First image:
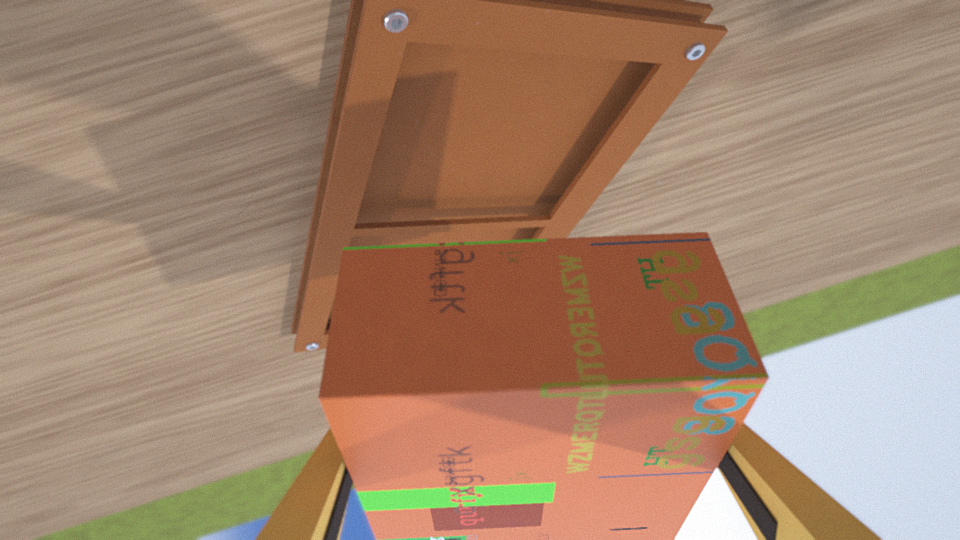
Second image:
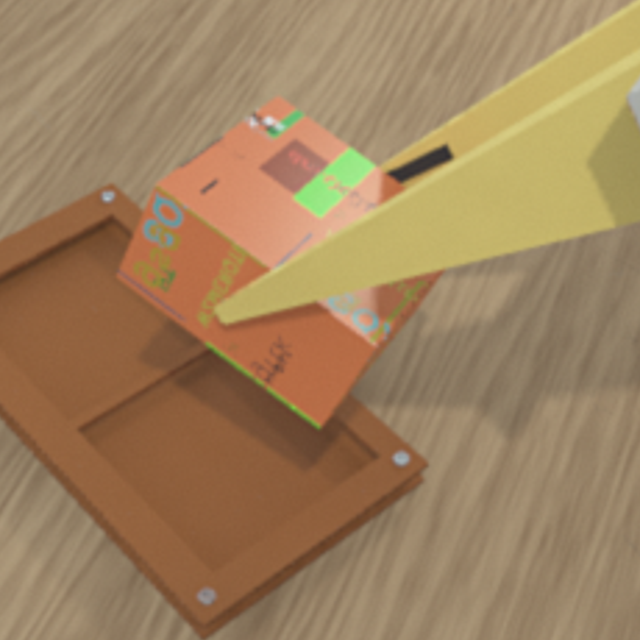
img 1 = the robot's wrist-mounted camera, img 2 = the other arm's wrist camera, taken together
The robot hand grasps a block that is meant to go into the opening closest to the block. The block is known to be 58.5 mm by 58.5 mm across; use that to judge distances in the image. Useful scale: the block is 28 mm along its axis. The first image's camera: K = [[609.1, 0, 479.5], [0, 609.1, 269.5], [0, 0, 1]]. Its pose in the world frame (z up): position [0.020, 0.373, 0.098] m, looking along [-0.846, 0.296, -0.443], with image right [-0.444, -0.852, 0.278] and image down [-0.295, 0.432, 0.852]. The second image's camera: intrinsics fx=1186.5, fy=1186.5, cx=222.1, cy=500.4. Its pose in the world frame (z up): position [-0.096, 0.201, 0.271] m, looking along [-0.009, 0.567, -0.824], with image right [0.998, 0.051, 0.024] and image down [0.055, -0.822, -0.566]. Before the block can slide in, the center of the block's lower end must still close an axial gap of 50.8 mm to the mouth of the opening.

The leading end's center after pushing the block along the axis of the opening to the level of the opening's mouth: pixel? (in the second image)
(263, 424)
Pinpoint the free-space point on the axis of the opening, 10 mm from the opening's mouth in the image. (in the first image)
(508, 185)
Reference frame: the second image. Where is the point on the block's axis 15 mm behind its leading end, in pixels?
(299, 252)
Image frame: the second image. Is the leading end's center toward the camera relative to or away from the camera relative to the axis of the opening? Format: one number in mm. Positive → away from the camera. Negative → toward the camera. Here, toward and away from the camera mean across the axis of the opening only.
7.0
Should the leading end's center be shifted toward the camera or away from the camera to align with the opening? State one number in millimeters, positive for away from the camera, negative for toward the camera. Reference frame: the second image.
-7.0
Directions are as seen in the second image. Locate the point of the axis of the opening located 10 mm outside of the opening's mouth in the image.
(229, 420)
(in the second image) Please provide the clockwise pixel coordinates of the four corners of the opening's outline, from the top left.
(76, 429), (240, 329), (381, 455), (213, 573)
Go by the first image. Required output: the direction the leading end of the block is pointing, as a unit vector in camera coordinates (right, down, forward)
[-0.04, -0.73, 0.68]
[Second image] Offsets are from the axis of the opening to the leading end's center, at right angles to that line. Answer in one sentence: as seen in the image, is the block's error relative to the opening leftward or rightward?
Its error is rightward.
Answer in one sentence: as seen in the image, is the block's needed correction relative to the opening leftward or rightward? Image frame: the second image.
Its needed correction is leftward.
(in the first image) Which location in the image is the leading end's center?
(520, 346)
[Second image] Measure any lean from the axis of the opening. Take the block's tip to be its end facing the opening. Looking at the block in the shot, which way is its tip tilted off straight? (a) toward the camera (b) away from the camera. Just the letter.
a
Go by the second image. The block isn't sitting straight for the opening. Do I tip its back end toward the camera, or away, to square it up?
Toward
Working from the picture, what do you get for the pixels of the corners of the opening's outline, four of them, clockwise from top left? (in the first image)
(406, 41), (662, 63), (550, 219), (353, 229)
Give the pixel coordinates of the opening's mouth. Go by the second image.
(228, 442)
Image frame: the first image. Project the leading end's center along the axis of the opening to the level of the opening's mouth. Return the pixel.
(453, 148)
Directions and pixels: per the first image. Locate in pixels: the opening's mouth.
(496, 152)
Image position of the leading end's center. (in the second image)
(274, 296)
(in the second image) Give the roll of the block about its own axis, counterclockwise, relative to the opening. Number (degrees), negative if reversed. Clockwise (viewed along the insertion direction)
19
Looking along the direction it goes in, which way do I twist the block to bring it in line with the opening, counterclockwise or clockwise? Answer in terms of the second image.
Twist it 19° clockwise.
